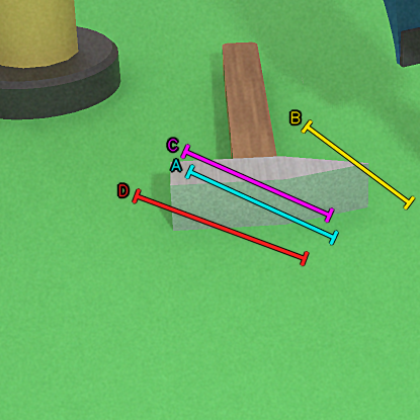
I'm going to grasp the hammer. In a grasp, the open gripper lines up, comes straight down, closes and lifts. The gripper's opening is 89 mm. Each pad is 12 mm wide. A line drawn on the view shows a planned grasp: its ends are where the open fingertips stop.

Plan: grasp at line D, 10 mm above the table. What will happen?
A finger catches its edge, and pushes it aside.
